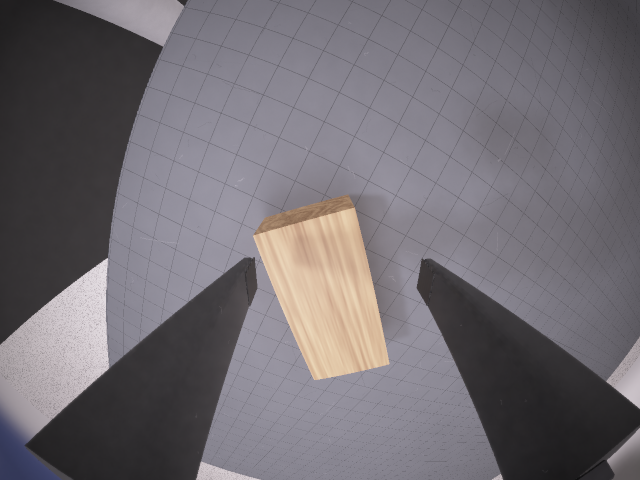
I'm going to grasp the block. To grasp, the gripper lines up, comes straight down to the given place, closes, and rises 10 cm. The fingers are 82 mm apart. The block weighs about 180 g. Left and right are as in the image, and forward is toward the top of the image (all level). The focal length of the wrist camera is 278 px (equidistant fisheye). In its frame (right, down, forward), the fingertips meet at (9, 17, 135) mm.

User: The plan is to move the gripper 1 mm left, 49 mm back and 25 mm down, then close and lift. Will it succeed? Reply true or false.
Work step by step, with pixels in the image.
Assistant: Open fingertips: (270, 321) and (394, 321)
Their height above the table: 43 mm
Way in: clear.
Between the pads: nothing. They close 5 mm short of it.
Answer: false
